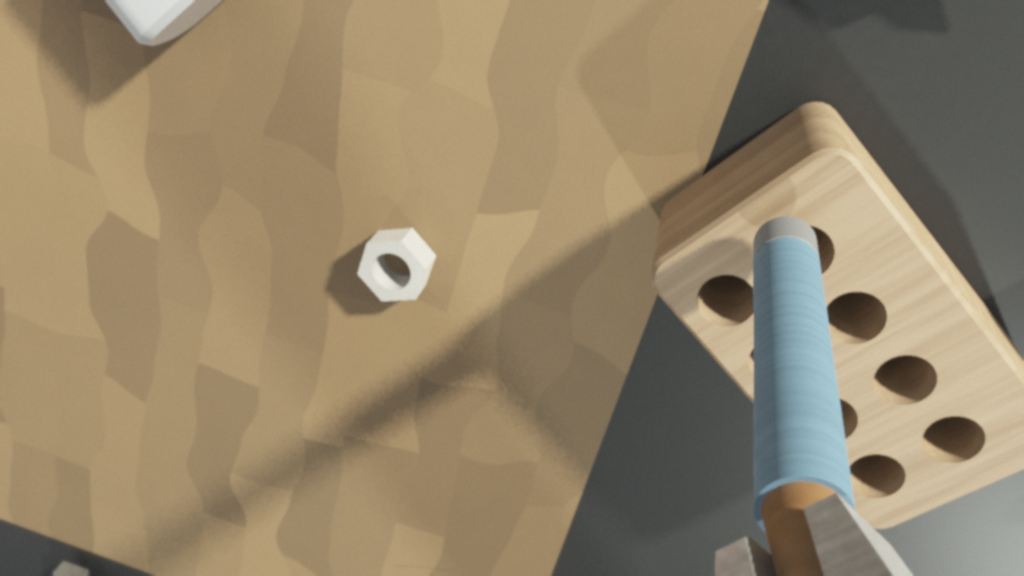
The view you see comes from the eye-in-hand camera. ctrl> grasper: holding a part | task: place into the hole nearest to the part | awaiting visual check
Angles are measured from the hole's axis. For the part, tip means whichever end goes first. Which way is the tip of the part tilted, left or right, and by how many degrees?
Right, 2 degrees

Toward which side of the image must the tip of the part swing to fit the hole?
Left

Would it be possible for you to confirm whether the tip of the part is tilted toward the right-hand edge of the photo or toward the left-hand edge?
It is tilted toward the right-hand edge.

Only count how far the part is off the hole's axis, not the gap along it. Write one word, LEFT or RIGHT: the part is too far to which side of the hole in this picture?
LEFT

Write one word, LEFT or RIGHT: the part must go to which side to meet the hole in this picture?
RIGHT

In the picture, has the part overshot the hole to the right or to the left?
It has overshot to the left.

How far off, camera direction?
6.4 mm too close to the camera.

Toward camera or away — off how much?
6.4 mm toward the camera.

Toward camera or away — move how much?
6.4 mm away from the camera.

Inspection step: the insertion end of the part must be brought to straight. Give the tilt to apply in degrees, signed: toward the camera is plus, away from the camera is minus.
-3°

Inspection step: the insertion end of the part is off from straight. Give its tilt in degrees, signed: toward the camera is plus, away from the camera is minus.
3°
